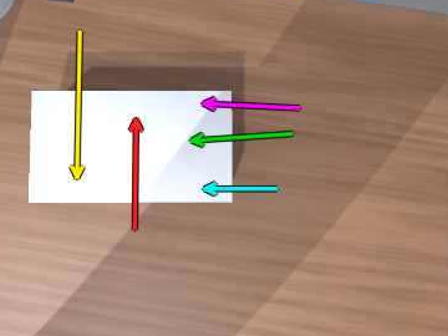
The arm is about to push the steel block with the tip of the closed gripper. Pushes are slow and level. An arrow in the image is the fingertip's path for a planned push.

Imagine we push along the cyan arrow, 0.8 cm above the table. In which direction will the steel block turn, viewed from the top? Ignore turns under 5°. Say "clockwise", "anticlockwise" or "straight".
clockwise
